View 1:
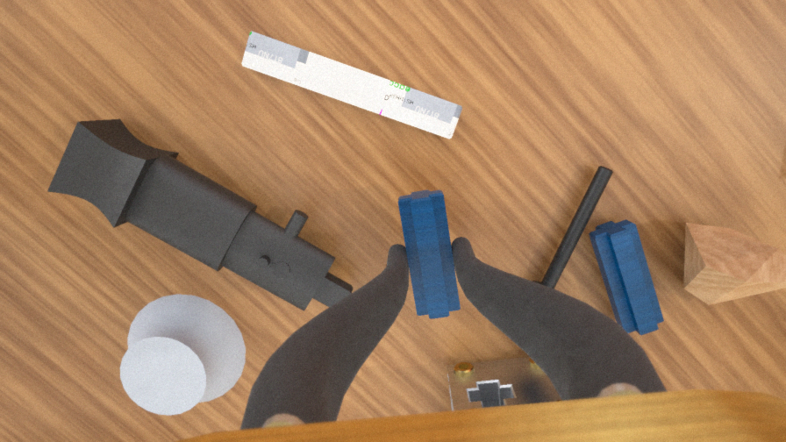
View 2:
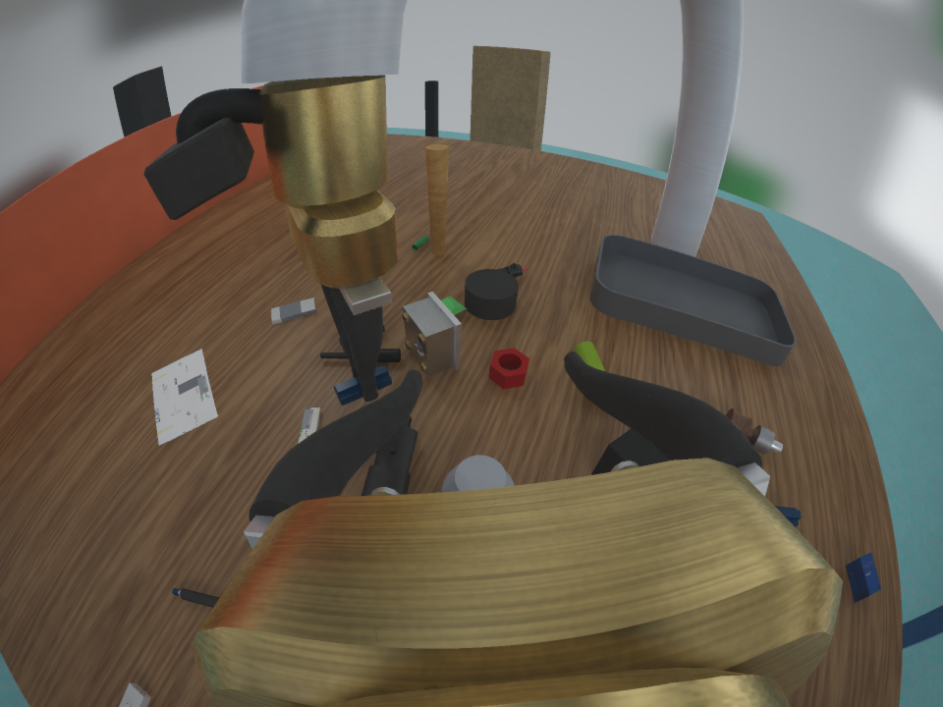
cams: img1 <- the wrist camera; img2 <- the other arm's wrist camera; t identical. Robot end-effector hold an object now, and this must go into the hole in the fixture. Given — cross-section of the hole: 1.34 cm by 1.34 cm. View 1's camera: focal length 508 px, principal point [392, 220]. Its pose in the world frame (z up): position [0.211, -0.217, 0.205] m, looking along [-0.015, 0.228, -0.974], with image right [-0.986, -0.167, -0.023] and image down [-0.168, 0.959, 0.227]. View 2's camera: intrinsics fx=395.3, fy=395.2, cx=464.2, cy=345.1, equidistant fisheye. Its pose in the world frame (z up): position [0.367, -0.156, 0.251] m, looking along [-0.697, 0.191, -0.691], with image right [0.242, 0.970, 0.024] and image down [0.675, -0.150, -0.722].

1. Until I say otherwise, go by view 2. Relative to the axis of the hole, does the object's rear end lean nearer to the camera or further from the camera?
nearer

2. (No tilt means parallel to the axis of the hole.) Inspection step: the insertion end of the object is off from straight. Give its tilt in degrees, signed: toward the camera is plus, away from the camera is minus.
-1.6°

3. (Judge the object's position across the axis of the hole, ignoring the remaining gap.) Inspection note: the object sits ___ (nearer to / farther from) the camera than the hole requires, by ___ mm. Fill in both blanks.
Nearer to, 8.6 mm

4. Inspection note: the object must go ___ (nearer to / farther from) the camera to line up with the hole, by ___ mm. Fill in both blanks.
Farther from, 8.6 mm

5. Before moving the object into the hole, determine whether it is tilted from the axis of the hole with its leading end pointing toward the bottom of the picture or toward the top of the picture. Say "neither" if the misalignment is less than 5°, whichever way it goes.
neither

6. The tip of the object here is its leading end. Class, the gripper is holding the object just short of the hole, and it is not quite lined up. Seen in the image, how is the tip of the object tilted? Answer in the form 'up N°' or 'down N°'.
up 1.7°

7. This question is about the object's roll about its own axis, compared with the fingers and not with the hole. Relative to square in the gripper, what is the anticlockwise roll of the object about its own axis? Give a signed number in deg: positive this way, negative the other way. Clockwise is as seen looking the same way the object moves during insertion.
0.0

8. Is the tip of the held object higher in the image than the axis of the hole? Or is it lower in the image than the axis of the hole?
lower

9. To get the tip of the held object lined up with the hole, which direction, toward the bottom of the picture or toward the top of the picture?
up
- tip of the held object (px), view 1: [438, 309]
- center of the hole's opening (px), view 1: [490, 393]
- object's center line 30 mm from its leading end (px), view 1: [423, 213]
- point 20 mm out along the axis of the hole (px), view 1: [485, 334]
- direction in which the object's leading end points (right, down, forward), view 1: [0.17, 0.96, 0.22]
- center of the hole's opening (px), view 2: [419, 346]
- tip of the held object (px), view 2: [387, 374]
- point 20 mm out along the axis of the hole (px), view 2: [392, 356]
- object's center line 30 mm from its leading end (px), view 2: [345, 392]
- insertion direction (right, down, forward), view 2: [0.86, -0.34, 0.38]
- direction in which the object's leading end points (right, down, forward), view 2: [0.84, -0.36, 0.41]
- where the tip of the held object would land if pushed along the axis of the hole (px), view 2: [427, 358]
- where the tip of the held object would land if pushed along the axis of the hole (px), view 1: [448, 396]

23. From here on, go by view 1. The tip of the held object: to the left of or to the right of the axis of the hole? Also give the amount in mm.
left, 13.3 mm

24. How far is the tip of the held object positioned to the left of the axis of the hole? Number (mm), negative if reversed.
13.3
